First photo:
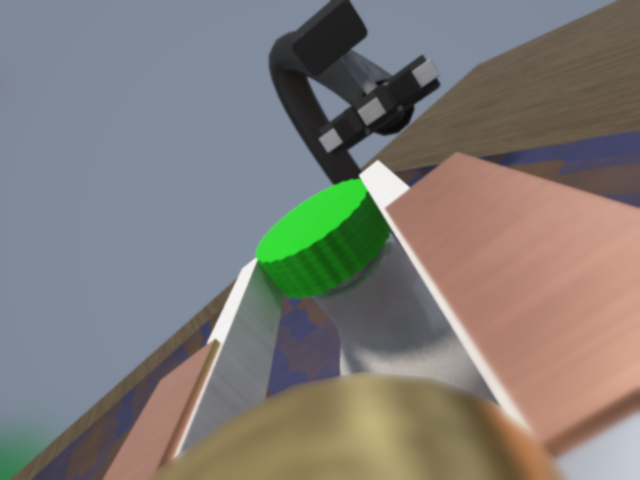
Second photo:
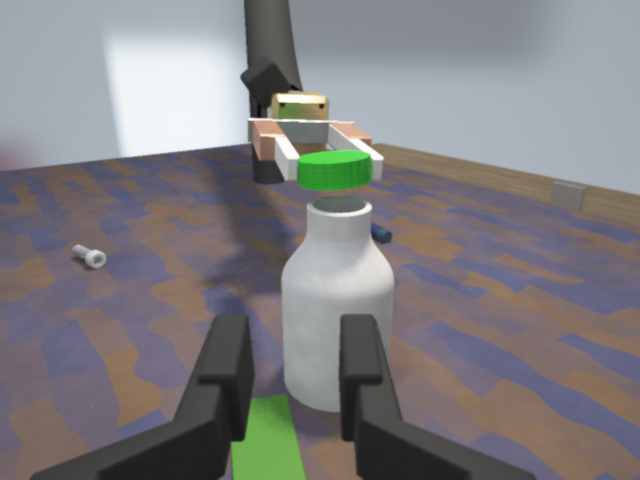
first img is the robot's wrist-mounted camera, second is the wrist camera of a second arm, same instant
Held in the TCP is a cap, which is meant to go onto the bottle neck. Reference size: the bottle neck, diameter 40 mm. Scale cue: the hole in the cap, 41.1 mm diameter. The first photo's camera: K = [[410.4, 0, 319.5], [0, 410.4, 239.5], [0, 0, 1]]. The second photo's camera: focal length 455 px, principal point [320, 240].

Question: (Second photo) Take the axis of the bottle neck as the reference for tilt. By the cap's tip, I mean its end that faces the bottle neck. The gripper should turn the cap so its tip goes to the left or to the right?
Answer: So the tip goes to the left.
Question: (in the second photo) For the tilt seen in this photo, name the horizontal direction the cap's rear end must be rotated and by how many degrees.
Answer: Right, 5°
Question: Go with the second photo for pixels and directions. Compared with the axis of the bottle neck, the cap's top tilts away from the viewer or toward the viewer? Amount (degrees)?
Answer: away, 2 degrees
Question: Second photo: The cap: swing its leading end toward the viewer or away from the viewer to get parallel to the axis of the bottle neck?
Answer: away
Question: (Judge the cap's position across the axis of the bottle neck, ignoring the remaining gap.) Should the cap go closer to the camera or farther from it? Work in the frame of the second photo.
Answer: Closer
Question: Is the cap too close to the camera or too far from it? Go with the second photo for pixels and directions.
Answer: Too far
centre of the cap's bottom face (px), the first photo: [334, 253]
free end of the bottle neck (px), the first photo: [349, 263]
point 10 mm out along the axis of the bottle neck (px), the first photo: [334, 244]
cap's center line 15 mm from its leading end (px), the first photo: [311, 220]
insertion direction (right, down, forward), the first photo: [0.59, 0.75, 0.29]
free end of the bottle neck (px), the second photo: [339, 204]
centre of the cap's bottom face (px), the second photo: [335, 181]
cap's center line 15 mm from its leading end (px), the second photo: [333, 158]
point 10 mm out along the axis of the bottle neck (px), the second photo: [339, 189]
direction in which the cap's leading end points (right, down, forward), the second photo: [0.07, 0.94, 0.33]
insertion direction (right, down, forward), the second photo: [-0.01, 0.93, 0.37]
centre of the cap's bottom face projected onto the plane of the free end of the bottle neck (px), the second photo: [334, 199]
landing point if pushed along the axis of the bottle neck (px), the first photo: [352, 276]
